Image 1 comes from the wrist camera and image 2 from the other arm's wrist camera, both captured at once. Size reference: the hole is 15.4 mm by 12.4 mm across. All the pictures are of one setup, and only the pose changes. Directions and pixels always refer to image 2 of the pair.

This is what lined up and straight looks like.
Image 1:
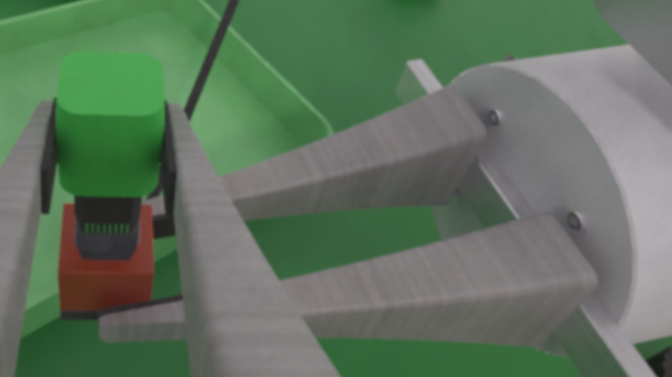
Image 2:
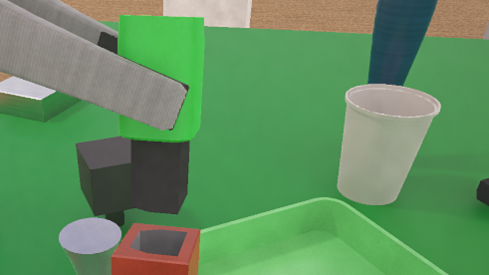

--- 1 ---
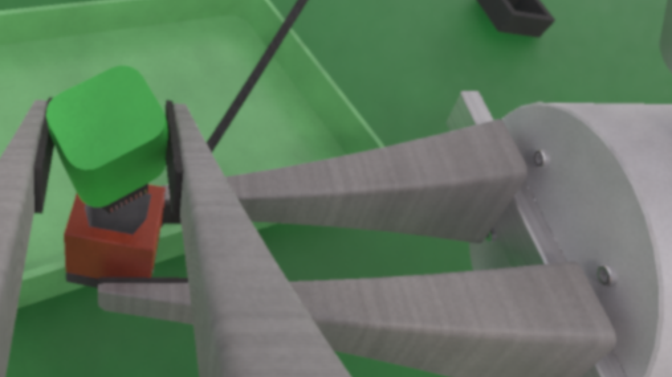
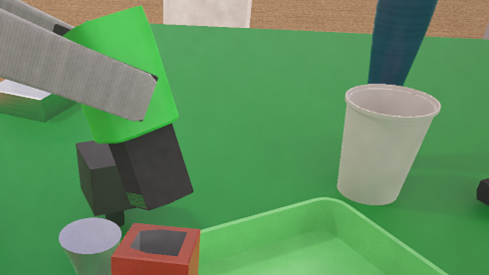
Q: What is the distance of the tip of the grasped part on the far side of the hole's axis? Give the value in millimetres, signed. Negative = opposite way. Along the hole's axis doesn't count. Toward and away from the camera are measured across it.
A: 0.1
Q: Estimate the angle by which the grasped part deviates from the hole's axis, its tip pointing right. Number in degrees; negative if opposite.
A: 20

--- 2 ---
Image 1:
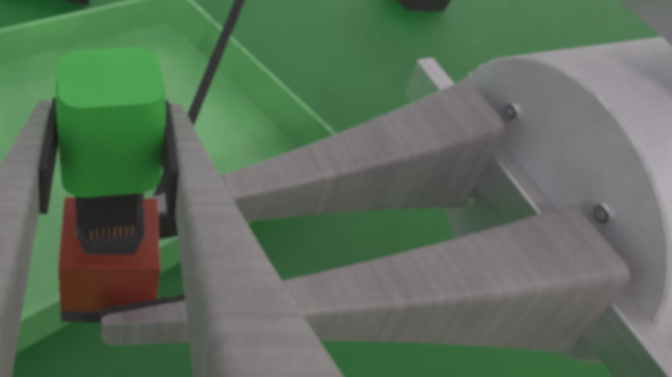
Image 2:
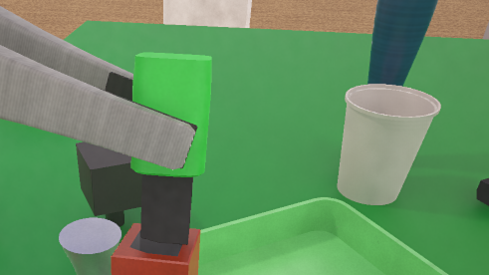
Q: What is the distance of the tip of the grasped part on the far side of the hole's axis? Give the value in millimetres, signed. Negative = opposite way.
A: -0.1
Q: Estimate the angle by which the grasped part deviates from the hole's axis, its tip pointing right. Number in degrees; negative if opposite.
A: -1
